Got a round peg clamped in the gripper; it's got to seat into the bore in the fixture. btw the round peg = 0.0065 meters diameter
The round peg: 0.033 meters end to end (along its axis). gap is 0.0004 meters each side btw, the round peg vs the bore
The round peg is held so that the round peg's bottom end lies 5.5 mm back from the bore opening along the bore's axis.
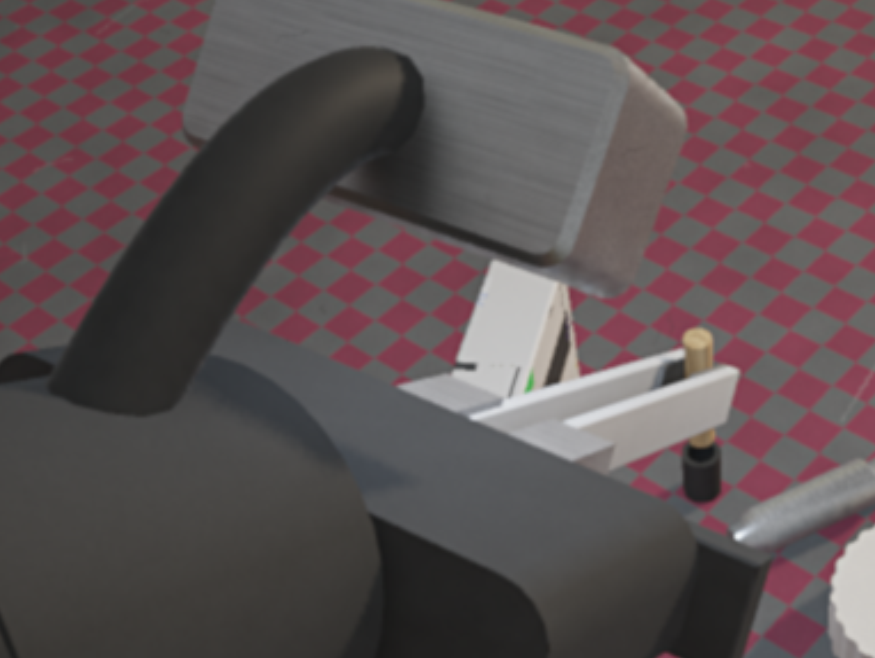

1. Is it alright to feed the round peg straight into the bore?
Yes. It's lined up and straight, so slide it straight in.
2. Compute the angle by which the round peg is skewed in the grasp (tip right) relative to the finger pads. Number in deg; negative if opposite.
0.0
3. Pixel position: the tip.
(701, 437)
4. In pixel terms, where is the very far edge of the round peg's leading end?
(700, 427)
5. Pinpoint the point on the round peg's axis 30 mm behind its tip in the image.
(697, 348)
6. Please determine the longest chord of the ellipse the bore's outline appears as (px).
29 px
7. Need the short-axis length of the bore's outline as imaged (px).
21 px
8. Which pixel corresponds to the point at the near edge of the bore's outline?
(701, 462)
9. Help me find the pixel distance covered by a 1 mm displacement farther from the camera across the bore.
3.0
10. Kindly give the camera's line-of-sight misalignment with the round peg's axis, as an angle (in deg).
42.6 deg
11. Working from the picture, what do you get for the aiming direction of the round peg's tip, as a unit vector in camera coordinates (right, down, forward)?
[0.05, 0.58, 0.82]
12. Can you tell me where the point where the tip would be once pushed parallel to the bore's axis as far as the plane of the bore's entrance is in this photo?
(701, 452)
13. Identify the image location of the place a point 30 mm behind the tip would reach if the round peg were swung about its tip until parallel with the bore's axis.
(697, 348)
